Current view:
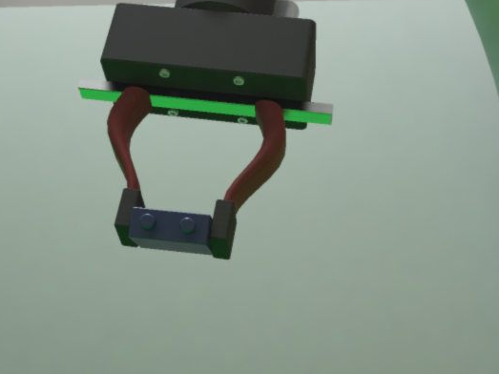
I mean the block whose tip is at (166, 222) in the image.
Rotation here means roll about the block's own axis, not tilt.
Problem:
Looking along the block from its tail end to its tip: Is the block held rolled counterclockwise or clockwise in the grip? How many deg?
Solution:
2 degrees clockwise
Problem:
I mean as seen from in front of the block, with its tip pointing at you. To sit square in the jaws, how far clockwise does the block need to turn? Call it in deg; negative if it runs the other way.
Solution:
+2
